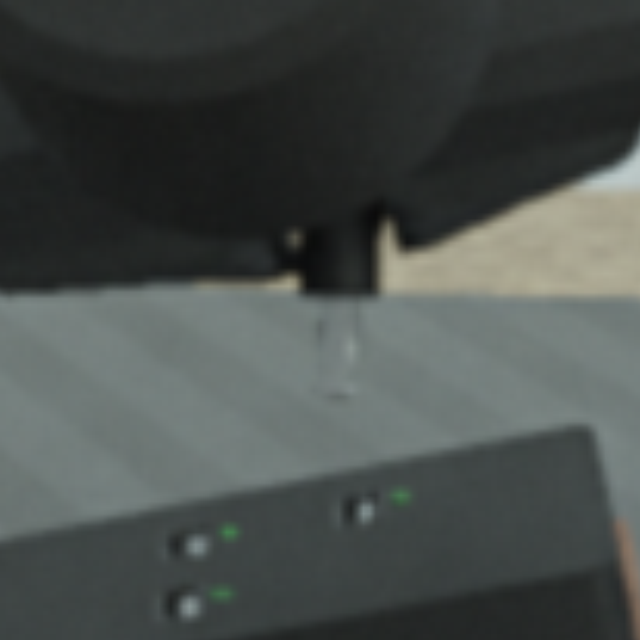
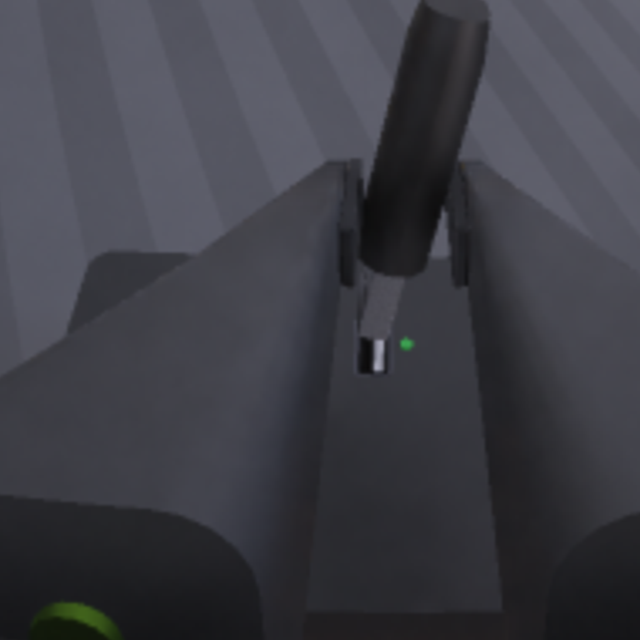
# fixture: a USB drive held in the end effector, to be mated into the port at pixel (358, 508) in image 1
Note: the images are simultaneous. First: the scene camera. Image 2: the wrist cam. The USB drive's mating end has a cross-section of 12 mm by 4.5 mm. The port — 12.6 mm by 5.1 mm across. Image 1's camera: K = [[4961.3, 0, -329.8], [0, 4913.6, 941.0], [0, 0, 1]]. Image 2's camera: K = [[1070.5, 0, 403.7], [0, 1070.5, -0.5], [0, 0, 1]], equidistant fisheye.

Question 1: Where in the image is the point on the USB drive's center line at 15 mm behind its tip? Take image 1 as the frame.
(339, 273)
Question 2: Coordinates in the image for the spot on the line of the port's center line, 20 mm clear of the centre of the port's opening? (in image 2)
(371, 259)
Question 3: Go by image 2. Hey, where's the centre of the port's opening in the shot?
(373, 345)
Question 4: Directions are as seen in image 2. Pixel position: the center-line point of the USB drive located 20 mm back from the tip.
(403, 202)
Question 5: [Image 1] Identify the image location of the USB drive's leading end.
(334, 395)
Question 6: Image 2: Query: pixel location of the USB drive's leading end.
(371, 316)
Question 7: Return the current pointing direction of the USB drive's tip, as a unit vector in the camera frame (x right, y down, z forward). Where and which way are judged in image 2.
[-0.23, 0.93, 0.29]
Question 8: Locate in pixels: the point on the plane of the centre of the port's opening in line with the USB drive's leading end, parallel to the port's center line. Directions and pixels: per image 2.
(374, 389)
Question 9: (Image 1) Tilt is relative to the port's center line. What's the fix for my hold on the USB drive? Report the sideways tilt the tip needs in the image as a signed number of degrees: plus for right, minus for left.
14°
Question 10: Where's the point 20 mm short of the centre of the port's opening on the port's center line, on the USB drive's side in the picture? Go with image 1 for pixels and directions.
(327, 357)
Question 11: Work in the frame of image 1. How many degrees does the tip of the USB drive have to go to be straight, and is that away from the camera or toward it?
12°, away from the camera
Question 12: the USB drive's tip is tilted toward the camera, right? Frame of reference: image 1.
yes
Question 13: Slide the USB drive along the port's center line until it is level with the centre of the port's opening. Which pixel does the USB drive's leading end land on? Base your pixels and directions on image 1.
(361, 526)
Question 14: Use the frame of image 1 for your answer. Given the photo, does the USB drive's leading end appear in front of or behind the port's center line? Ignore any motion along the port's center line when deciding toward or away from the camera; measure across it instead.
In front
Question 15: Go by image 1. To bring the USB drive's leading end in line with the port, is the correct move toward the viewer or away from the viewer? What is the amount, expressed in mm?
9.5 mm away
